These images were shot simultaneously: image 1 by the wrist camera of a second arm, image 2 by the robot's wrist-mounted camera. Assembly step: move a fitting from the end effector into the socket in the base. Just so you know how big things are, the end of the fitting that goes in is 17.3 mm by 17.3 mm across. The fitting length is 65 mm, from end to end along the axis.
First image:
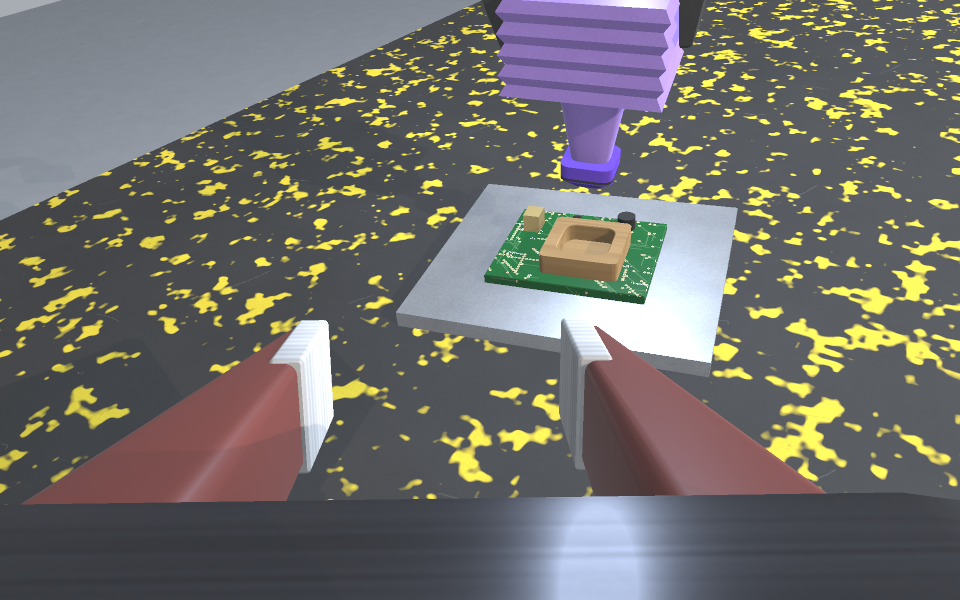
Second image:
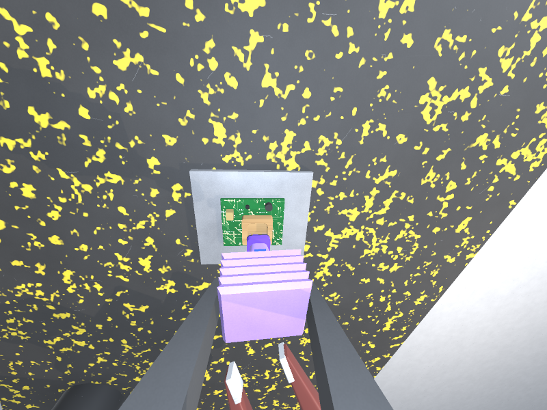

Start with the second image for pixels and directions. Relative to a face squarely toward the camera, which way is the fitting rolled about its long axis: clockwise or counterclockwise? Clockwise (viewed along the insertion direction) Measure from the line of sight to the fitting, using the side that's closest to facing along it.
clockwise

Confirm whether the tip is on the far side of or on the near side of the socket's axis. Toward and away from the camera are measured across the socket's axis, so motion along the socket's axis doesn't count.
near side

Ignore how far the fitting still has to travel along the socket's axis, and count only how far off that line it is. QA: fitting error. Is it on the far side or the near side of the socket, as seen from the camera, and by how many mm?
Near side, 5 mm

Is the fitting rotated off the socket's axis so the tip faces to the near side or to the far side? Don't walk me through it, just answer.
near side

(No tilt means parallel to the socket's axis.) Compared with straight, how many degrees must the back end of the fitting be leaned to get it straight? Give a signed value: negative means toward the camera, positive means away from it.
-4.0°

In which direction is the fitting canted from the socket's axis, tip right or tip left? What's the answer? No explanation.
left

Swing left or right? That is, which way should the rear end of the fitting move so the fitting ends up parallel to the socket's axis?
left
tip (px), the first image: x=589, y=180
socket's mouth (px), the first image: x=586, y=239
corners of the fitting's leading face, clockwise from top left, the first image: x=579, y=171, x=606, y=174, x=600, y=189, x=572, y=185
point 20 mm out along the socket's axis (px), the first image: x=586, y=187
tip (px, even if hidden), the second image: x=257, y=240
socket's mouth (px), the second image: x=257, y=232
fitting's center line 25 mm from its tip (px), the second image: x=260, y=263
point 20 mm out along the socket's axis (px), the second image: x=257, y=245
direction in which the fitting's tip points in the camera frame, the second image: [-0.13, -0.48, 0.87]
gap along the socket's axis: 20 mm
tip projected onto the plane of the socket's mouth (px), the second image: x=257, y=227
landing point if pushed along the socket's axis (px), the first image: x=589, y=231

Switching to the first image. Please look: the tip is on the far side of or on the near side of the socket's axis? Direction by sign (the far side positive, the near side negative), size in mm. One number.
5

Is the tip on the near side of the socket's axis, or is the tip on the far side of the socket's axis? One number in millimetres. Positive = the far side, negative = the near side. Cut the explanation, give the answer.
5

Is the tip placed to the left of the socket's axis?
no

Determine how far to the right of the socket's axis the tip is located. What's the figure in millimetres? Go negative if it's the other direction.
1
